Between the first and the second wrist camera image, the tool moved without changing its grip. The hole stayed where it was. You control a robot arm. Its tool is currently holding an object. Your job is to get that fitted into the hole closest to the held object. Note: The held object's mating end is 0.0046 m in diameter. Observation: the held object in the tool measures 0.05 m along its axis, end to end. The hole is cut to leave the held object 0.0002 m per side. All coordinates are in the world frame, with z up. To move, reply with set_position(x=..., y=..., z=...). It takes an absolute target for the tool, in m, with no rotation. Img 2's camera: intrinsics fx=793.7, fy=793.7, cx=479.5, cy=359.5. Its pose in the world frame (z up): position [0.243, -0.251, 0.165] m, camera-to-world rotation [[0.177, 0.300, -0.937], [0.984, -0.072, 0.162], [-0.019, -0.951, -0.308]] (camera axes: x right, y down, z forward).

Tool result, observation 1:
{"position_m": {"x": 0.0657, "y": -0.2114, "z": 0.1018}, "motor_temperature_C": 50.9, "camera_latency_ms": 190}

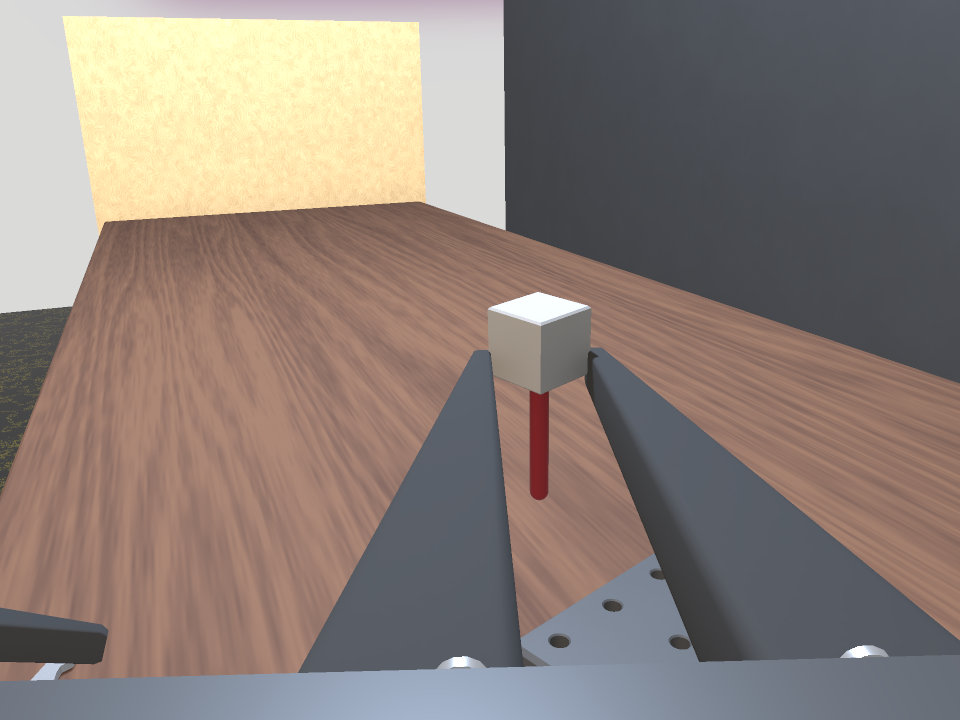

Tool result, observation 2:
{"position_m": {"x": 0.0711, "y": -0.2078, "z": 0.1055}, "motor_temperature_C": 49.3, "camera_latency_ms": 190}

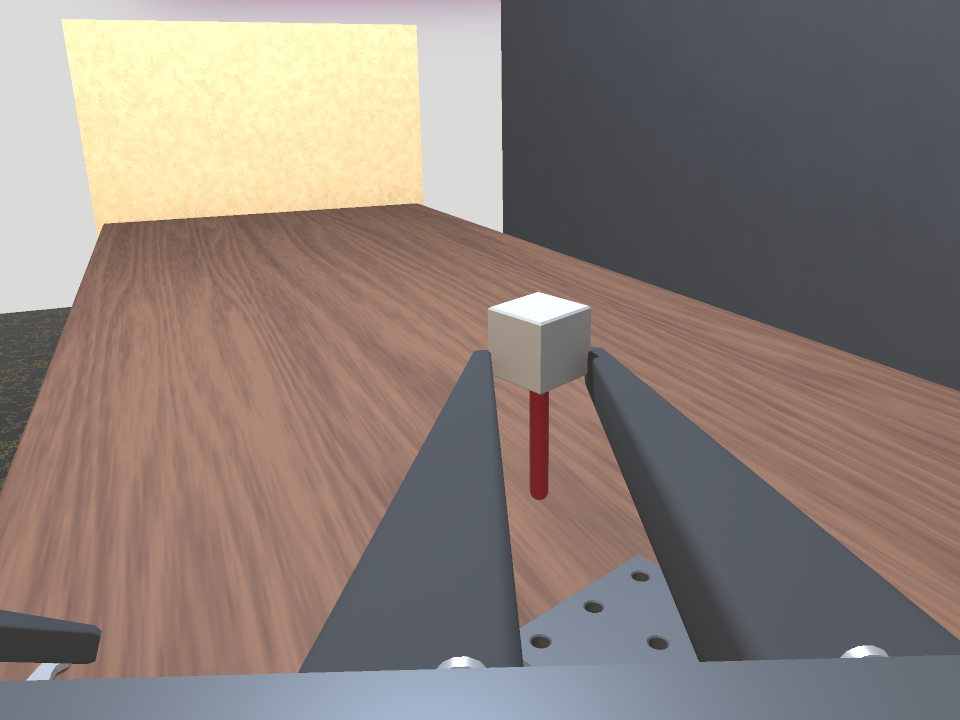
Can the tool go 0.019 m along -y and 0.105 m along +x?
set_position(x=0.1761, y=-0.2268, z=0.1055)
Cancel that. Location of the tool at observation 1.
{"x": 0.0657, "y": -0.2114, "z": 0.1018}
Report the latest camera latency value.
190 ms
